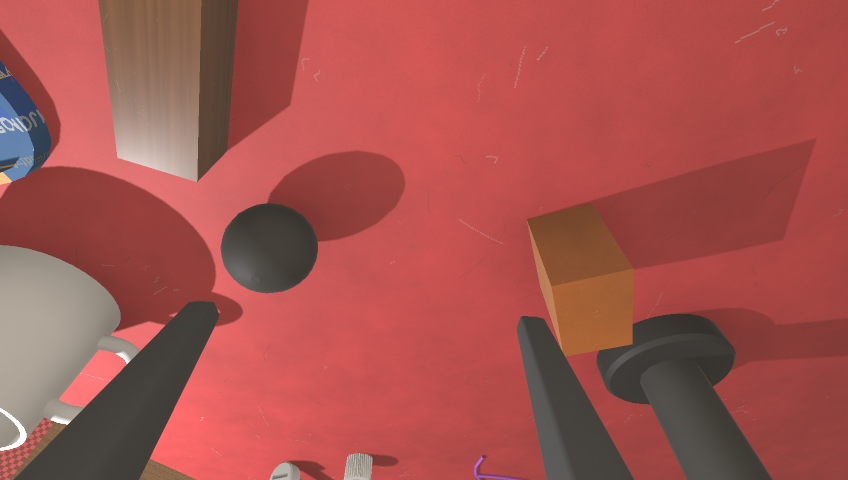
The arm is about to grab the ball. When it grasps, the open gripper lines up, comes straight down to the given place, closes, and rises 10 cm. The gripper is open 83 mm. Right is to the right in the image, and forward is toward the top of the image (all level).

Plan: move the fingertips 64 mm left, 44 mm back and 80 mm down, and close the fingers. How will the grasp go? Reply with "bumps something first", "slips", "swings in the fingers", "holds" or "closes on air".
holds

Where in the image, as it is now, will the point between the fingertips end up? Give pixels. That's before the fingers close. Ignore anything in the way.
[272, 251]

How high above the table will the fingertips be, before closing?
26 mm

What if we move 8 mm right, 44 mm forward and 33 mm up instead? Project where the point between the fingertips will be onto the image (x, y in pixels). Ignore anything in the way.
[372, 295]

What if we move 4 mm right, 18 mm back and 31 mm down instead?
[394, 283]

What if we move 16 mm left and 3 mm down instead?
[315, 306]

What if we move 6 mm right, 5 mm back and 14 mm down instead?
[395, 291]

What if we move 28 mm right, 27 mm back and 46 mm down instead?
[455, 272]

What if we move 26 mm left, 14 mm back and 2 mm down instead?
[289, 340]

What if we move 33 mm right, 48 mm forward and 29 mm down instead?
[492, 105]

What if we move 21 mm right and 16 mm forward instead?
[448, 273]
